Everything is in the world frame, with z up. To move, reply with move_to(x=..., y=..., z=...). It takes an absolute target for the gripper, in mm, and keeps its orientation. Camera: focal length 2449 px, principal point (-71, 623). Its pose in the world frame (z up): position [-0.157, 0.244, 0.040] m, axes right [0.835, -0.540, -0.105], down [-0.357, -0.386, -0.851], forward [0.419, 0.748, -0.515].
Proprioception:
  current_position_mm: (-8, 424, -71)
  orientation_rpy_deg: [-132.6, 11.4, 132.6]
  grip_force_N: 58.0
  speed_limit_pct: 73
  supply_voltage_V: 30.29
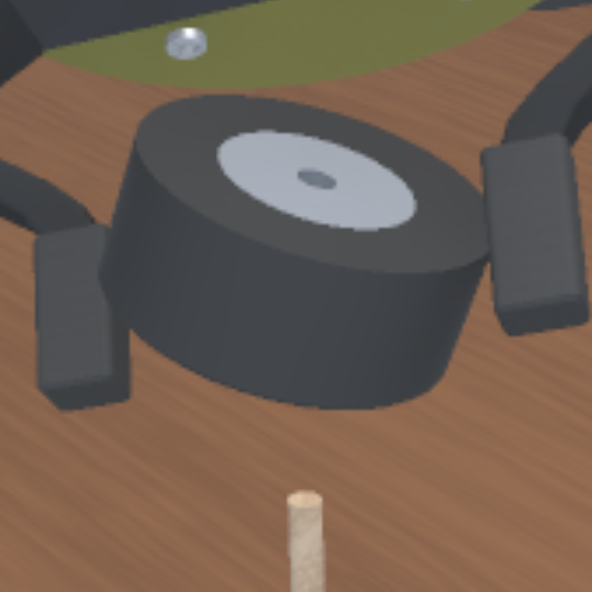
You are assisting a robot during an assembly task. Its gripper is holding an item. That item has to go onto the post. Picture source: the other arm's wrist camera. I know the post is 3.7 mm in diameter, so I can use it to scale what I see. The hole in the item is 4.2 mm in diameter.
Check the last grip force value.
58.0 N

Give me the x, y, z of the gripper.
(-8, 424, -71)
